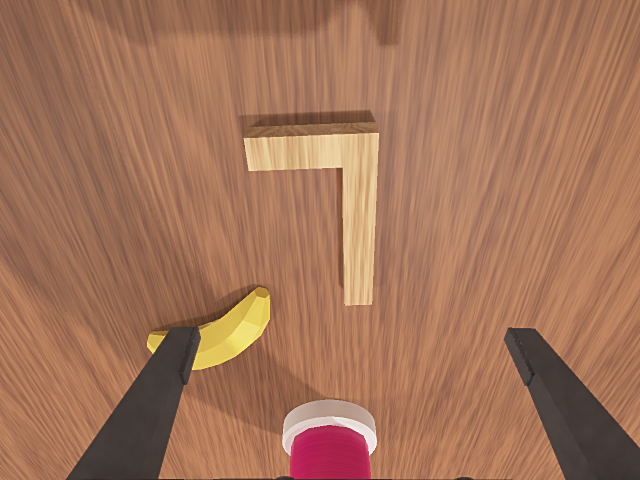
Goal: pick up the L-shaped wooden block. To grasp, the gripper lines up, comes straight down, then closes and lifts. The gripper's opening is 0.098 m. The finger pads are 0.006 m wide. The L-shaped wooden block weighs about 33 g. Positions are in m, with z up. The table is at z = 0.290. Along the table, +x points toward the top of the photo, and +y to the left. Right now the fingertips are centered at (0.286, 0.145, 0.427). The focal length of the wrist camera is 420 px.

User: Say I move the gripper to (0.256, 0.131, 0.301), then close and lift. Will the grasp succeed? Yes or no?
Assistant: Yes
